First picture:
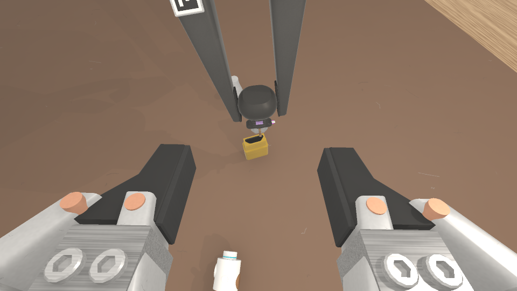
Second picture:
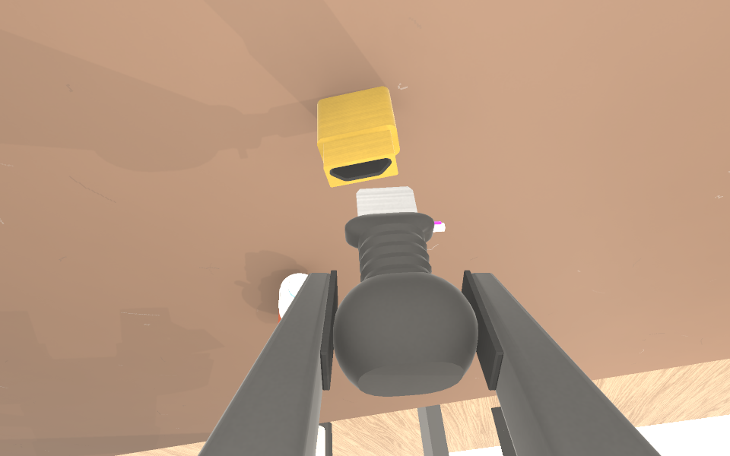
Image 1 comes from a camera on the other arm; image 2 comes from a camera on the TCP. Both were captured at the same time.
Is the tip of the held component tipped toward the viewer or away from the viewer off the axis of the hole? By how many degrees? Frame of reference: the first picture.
1.3° toward

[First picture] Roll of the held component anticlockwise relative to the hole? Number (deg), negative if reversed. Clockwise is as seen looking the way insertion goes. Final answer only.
-10.5

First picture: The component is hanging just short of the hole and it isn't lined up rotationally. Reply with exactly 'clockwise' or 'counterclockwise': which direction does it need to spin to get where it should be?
counterclockwise

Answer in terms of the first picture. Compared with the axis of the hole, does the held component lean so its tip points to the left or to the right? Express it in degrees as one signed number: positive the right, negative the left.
0.2

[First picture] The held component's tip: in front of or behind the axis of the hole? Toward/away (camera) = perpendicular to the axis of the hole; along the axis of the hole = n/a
behind
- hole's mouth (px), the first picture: (254, 139)
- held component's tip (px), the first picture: (259, 131)
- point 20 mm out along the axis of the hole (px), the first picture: (253, 130)
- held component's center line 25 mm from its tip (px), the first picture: (258, 117)
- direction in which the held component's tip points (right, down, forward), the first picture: [0.04, 0.45, 0.89]
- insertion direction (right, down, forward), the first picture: [0.04, 0.43, 0.90]
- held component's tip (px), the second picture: (383, 191)
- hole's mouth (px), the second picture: (361, 170)
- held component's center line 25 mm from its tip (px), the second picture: (393, 259)
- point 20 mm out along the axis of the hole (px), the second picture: (366, 218)
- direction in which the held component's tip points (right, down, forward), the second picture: [-0.07, -0.76, 0.65]
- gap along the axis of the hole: 12 mm
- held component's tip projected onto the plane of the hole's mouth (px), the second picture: (380, 164)
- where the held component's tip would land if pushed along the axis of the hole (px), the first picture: (259, 137)

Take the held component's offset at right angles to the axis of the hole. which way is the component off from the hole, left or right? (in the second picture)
right
